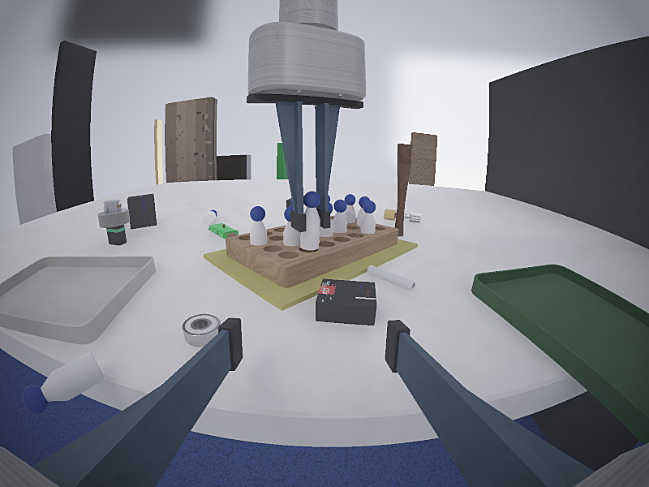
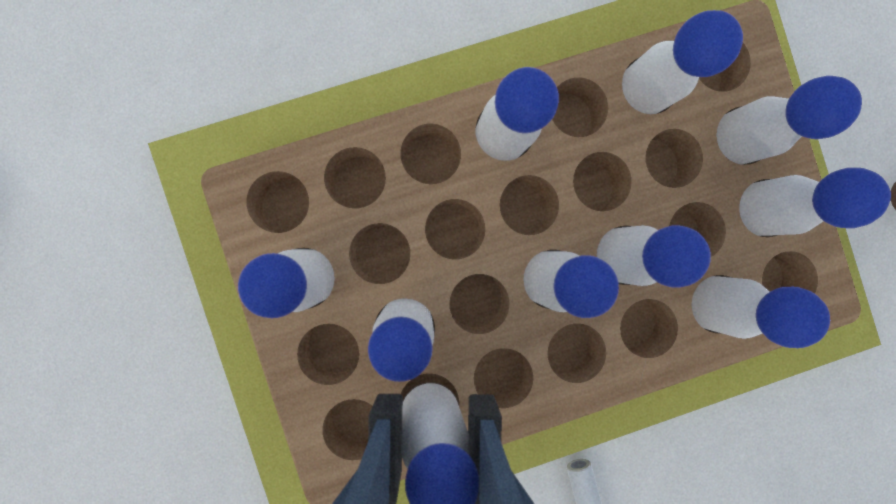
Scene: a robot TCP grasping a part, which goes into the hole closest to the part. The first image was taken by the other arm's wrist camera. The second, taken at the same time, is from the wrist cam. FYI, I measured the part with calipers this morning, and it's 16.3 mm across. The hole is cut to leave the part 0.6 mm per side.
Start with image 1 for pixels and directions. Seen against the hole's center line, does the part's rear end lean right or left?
right
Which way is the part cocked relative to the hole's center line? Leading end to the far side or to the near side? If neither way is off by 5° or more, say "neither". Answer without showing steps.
neither
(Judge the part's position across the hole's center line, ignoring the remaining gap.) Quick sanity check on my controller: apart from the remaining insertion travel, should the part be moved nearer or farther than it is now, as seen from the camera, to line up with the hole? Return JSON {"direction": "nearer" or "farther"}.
{"direction": "farther"}
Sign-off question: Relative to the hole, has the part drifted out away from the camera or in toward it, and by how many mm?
In toward the camera, 1 mm
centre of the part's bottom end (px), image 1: (309, 247)
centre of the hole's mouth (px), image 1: (308, 249)
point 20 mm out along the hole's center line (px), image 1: (308, 227)
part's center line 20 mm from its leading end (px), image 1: (310, 225)
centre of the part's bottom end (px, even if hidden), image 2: (430, 411)
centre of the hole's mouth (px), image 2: (429, 403)
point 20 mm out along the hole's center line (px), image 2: (430, 429)
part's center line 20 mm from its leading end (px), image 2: (434, 438)
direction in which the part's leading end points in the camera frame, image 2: [-0.09, 0.00, 1.00]
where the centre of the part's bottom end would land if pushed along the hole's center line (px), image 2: (429, 409)
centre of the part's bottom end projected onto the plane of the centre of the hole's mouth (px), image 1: (309, 249)
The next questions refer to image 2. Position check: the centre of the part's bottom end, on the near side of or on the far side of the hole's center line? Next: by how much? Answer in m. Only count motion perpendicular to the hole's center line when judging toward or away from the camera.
far side, 0.002 m
